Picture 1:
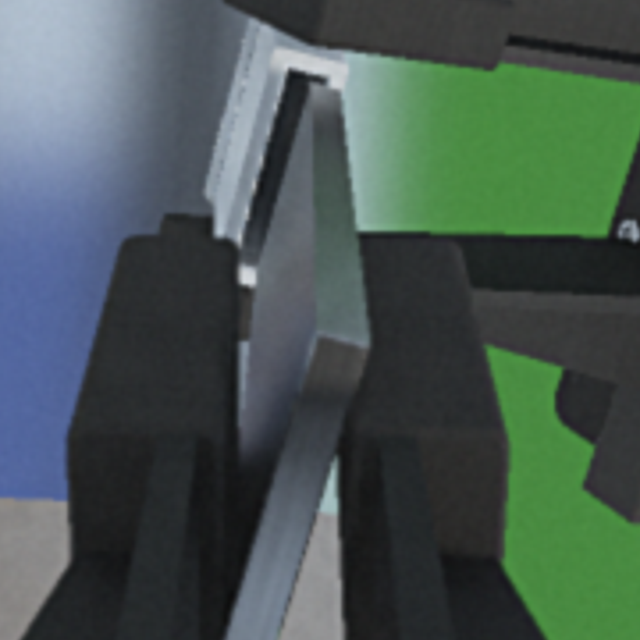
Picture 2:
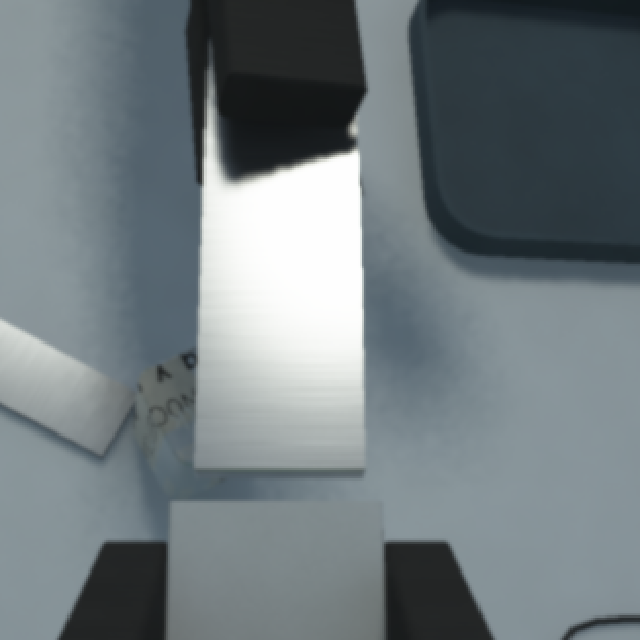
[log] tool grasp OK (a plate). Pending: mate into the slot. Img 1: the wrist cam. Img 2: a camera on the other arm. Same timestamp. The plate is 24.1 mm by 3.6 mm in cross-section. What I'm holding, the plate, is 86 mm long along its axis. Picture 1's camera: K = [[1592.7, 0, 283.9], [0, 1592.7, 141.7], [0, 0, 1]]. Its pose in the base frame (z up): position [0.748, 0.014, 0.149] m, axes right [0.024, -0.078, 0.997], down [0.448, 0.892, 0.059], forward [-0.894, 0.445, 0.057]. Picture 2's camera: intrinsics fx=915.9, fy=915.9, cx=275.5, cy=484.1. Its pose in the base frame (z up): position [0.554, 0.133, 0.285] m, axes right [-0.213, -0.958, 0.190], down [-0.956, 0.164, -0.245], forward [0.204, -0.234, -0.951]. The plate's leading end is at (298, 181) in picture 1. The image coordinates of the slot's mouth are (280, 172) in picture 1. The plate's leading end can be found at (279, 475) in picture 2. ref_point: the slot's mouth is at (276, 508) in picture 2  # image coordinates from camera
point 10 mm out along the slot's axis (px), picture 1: (283, 195)
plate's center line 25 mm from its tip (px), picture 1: (297, 242)
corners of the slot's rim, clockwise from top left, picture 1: (288, 68), (327, 78), (272, 273), (234, 264)
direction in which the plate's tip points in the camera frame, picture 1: [0.01, -0.22, 0.97]
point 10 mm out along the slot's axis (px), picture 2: (276, 441)
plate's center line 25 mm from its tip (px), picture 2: (280, 317)
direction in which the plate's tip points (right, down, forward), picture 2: [-0.01, 0.95, -0.30]
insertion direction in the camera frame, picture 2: [0.00, 0.97, -0.25]
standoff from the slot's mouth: 4 mm
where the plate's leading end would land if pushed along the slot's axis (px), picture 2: (279, 505)
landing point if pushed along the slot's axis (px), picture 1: (296, 172)
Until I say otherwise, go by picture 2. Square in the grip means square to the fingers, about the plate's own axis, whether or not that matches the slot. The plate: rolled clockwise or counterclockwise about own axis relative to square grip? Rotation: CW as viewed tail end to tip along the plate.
clockwise
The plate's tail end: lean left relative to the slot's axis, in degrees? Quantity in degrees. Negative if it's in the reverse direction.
-0.3
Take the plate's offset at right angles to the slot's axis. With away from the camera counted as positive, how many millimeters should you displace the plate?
2 mm
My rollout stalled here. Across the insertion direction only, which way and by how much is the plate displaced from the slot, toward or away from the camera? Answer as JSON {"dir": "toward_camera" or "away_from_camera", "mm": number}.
{"dir": "toward_camera", "mm": 2}
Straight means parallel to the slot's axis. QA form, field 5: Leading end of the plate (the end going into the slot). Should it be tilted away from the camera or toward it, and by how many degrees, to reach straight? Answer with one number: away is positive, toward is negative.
3.0°
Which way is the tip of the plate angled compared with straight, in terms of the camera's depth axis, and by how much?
Toward the camera, 3.0°
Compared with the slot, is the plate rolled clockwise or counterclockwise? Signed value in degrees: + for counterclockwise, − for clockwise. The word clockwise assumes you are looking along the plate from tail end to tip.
-0.7
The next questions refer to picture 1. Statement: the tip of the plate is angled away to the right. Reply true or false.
true
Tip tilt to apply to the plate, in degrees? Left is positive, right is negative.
+2.6°
